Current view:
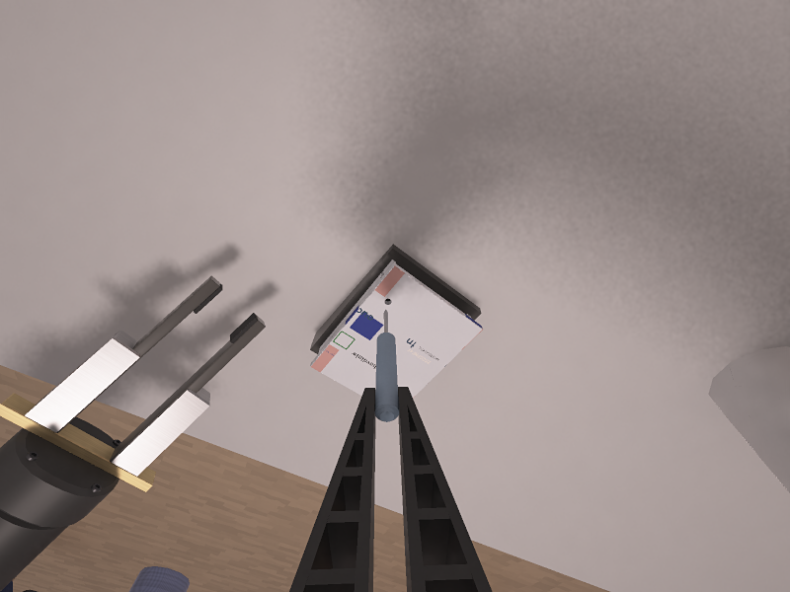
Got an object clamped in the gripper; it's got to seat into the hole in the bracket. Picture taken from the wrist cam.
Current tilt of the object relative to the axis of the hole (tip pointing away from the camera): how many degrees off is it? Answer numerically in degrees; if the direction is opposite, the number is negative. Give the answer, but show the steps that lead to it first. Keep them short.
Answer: Tip at [385, 309]
50 mm back along its center line: [386, 362]
If it were straight, that would be at [386, 360]
The difference has a component of 2.6 px away from the camera
At about 1.73 px/mm, that's 2.6 / 1.73 = 1.5 mm
Its tail end leans asin(1.5 / 50) = 2° that way, so its tip points toward the camera
Answer: -2

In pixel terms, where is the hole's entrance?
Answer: [388, 301]

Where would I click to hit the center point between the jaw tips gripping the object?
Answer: [386, 399]

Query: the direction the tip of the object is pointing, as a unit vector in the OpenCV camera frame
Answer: [-0.03, -0.47, 0.88]

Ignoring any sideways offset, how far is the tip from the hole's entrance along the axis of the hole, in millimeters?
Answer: 9.2 mm

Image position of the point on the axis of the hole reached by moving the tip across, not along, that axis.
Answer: [388, 308]

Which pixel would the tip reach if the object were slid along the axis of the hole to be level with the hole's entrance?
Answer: [385, 302]

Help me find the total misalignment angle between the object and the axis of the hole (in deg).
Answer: 2 degrees
